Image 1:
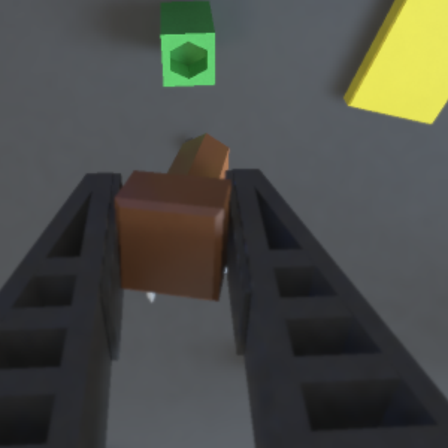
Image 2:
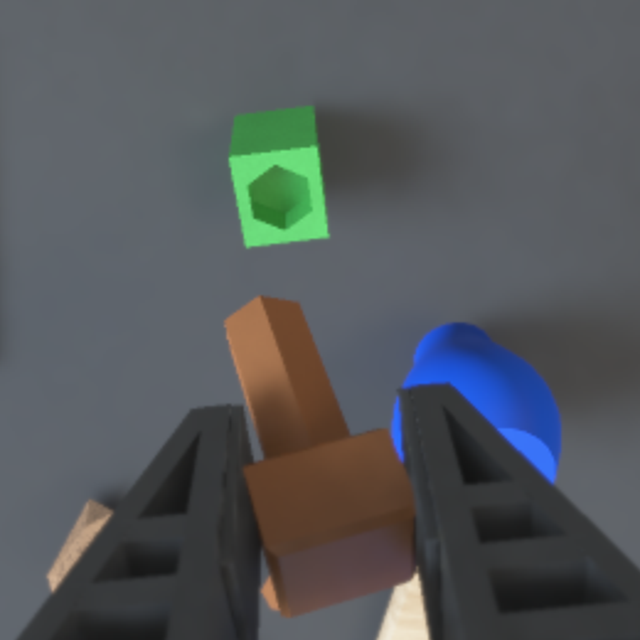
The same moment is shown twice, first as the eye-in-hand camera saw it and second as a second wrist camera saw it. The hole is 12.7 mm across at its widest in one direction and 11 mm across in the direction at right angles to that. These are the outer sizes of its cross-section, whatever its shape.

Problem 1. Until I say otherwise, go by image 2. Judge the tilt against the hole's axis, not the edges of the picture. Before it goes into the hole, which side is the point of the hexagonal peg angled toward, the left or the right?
It's angled toward the left.

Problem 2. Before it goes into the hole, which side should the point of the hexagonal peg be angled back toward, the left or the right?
It should be angled back toward the right.

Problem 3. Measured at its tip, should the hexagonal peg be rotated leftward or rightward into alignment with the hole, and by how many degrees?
Rightward, 15°

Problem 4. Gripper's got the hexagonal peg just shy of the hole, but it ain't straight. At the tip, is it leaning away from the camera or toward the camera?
Toward

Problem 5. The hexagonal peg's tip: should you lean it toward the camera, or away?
away

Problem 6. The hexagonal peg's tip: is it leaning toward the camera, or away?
toward

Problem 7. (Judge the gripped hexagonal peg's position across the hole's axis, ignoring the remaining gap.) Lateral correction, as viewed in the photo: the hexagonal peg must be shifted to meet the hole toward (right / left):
Right

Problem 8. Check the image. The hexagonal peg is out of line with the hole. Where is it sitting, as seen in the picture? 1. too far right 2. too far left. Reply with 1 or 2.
2

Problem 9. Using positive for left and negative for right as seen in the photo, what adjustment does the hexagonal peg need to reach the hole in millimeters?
-2 mm
